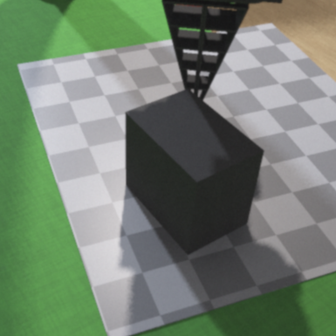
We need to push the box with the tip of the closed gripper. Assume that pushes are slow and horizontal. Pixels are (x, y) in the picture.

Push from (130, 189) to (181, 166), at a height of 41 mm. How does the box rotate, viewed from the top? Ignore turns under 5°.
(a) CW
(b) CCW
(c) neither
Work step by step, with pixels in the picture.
In the picture, it goes mostly right.
The center of mass is at (188, 169). Projected to the push's height, it's at (188, 162).
The push's line passes through the center of mass.
Pushing right, through the center of mass, slides it with almost no turn.
Answer: c
